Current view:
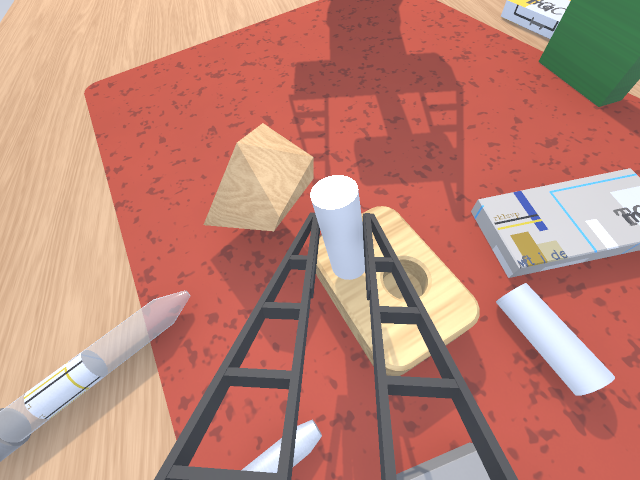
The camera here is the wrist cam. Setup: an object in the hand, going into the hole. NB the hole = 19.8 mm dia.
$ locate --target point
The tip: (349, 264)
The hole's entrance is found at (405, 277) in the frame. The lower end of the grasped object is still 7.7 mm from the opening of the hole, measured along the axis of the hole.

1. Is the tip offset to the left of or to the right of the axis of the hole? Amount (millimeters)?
25.0 mm left
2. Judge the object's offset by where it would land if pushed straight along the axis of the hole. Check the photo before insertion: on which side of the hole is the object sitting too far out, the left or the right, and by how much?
The left, 25.0 mm
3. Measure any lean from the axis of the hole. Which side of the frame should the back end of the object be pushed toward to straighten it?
Right
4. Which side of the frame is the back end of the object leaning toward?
Left
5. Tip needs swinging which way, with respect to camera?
Away from the camera.
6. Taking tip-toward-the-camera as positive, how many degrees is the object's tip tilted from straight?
4.6 degrees
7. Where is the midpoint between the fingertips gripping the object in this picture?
(341, 217)
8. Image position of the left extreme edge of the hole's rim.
(383, 273)
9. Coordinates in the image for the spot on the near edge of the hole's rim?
(402, 298)
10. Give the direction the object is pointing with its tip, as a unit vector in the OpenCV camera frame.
[0.19, 0.60, 0.78]
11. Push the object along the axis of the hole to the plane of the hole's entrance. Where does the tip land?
(349, 271)
